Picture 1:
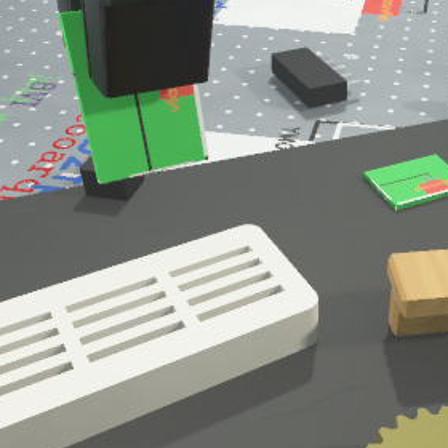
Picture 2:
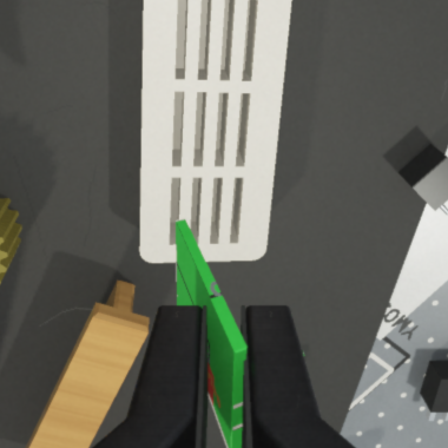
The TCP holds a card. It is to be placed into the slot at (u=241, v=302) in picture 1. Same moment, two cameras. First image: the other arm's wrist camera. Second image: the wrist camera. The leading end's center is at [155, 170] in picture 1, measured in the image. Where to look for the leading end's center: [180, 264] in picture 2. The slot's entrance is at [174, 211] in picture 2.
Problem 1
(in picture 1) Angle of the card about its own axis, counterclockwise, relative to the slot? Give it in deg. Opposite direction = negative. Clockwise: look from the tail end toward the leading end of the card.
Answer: 3.4
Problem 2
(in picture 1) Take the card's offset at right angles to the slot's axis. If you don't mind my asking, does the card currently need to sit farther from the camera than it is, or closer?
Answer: farther
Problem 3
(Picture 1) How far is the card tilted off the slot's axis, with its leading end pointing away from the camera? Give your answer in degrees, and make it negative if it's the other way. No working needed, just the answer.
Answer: -15.4
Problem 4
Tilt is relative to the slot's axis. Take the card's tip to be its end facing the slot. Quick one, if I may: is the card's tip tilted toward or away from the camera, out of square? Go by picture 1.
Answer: Toward
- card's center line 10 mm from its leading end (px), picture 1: [146, 122]
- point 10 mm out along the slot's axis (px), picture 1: [238, 274]
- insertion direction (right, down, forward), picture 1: [-0.02, 0.73, 0.68]
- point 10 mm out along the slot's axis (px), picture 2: [175, 230]
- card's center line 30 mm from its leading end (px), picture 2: [233, 393]
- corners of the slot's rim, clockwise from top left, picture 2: [171, 177], [181, 177], [178, 244], [169, 245]
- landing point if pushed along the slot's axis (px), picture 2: [176, 166]
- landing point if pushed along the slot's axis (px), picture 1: [183, 323]
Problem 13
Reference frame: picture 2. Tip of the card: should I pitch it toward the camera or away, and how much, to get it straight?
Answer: Away, 4.3°
